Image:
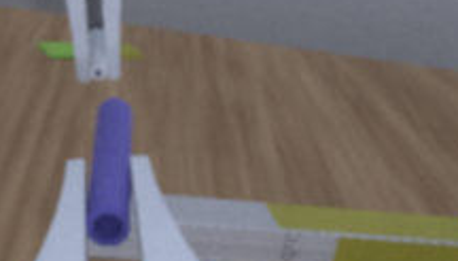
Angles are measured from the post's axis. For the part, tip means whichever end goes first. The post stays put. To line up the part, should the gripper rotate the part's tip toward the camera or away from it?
Rotate the tip 1.7° toward the camera.

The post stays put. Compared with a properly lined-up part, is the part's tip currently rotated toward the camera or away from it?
The tip is rotated 1.7° away from the camera.

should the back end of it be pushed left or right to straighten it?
right

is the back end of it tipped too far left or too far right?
left

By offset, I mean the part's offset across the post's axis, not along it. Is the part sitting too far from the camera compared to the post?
No

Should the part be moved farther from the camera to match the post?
Yes

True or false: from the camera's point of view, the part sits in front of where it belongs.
True

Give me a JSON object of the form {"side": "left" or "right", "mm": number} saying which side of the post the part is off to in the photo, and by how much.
{"side": "right", "mm": 3.4}

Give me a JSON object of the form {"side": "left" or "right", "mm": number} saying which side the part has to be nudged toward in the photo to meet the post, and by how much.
{"side": "left", "mm": 3.4}

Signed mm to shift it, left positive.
3.4 mm
